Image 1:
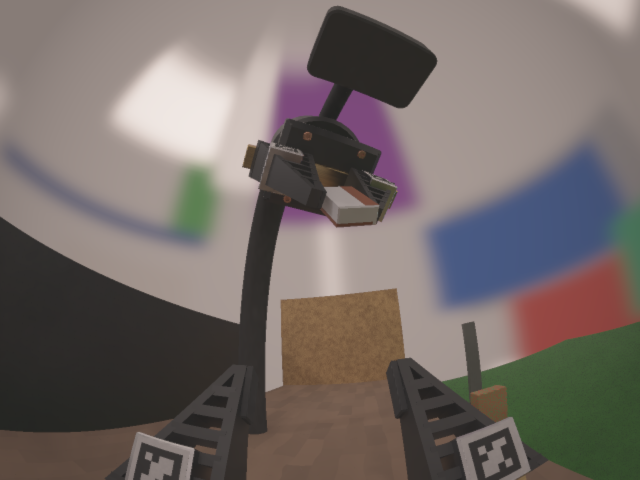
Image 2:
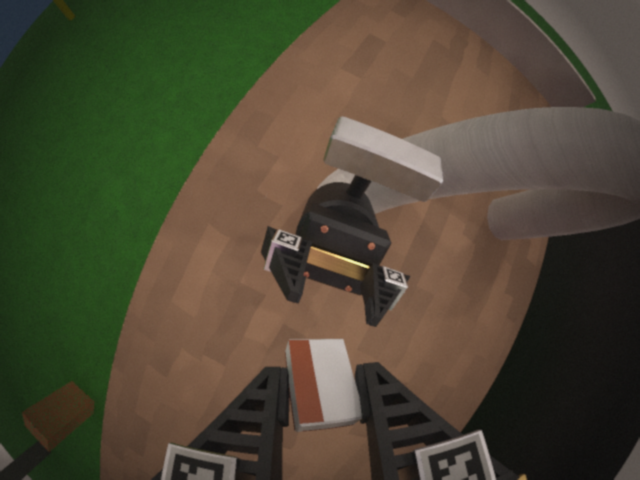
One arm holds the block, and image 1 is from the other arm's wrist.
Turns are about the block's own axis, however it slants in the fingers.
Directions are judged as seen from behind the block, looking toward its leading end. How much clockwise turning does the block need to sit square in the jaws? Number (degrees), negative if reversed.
-15

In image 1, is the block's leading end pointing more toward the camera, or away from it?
Toward

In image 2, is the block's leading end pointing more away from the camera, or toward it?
Away

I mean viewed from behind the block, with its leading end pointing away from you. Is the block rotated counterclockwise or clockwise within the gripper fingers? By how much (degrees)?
15° clockwise

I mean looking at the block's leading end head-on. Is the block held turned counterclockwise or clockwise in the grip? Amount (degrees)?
15° counterclockwise
